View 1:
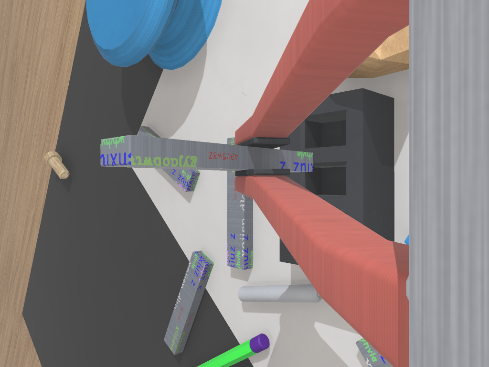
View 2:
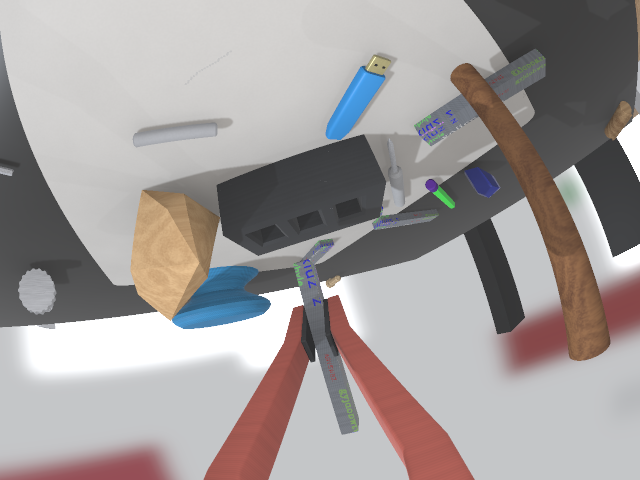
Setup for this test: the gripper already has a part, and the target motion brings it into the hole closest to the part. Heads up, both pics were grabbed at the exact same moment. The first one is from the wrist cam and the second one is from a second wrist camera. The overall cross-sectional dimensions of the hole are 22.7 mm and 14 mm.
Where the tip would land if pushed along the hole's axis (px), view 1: [325, 164]
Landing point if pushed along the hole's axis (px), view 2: [294, 227]
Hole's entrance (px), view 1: [322, 180]
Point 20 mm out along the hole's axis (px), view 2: [319, 258]
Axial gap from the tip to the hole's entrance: 21.0 mm
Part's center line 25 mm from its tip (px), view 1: [258, 160]
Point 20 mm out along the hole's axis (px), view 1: [296, 180]
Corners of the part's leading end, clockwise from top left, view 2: [294, 263], [308, 258], [314, 265], [301, 269]
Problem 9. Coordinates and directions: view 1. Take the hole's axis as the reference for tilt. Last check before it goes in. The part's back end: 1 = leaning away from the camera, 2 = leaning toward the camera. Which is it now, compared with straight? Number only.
2
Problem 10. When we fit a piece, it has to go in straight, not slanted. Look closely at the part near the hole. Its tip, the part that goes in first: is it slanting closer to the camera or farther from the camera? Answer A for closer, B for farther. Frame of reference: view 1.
B
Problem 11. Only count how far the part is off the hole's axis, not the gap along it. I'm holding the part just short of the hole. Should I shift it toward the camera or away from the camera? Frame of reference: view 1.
I should shift it away from the camera.
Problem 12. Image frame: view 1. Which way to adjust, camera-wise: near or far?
Far.
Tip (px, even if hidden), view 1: [297, 162]
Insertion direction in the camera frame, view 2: [-0.27, -0.92, 0.30]
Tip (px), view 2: [304, 264]
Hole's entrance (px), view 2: [308, 223]
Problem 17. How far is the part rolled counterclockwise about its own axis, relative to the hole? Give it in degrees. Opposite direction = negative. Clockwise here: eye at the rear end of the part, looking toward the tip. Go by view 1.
0
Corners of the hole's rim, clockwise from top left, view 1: [303, 166], [343, 165], [343, 196], [303, 195]
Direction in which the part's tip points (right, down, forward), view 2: [-0.26, -0.91, 0.32]
